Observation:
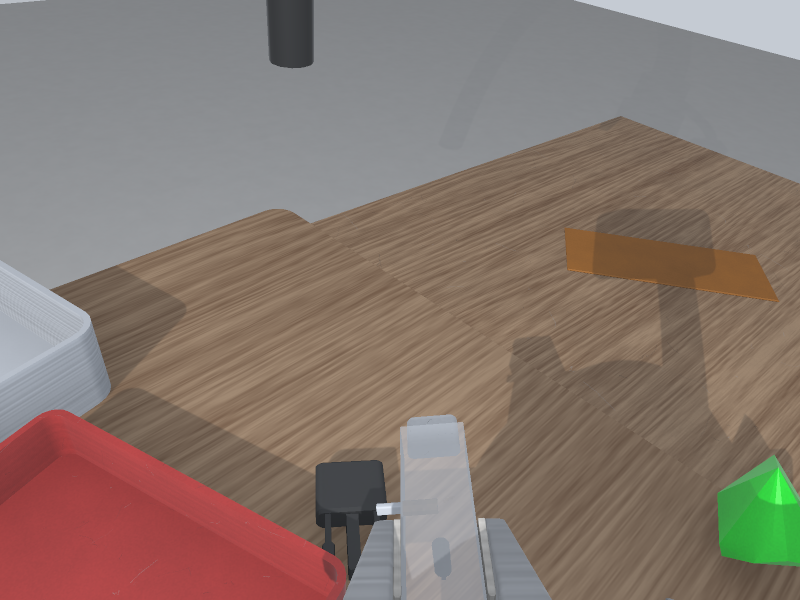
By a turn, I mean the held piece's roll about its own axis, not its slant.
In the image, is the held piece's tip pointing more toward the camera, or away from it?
Away

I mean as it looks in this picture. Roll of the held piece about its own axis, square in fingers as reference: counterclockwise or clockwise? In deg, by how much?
Counterclockwise, 5°

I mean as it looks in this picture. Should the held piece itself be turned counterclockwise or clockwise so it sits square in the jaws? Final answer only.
Clockwise
